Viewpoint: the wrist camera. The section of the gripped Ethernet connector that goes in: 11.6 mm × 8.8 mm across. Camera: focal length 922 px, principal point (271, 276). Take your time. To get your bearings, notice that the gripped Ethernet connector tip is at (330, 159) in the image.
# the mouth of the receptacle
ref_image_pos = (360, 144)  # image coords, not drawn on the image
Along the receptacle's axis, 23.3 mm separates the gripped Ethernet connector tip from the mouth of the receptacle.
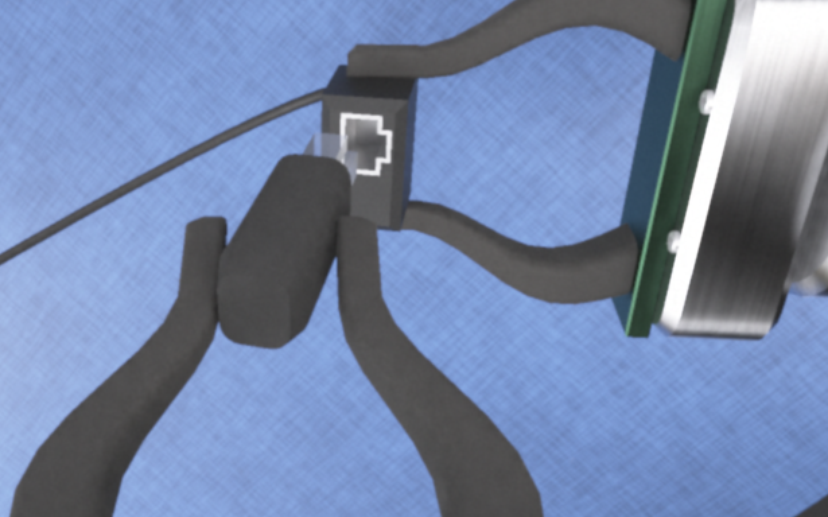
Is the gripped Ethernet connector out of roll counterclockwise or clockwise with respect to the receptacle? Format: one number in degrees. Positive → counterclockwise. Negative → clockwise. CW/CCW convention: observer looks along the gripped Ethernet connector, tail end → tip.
0
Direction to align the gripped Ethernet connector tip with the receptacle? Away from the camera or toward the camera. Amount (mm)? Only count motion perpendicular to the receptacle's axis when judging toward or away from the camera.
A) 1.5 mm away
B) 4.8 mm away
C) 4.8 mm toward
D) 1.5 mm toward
B
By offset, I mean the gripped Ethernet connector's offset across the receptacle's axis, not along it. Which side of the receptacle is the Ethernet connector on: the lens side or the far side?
the lens side
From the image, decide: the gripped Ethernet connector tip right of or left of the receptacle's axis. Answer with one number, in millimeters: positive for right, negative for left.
-4.5
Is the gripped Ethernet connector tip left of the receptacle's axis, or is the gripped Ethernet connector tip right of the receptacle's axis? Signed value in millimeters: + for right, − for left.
-4.5
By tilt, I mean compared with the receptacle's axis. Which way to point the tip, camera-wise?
Away from the camera.
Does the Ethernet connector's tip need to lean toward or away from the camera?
It needs to lean away from the camera.
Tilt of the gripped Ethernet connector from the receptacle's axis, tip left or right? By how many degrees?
Right, 1 degree
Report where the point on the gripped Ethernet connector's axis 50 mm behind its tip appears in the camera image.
(260, 298)
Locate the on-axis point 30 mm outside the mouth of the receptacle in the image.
(336, 202)
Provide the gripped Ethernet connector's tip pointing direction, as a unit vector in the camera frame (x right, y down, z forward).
[0.27, -0.54, 0.80]
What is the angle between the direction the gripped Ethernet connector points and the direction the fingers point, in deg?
20 degrees
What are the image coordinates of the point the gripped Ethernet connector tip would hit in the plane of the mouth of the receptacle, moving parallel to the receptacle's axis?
(350, 118)
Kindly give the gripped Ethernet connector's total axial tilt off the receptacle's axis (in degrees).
3 degrees
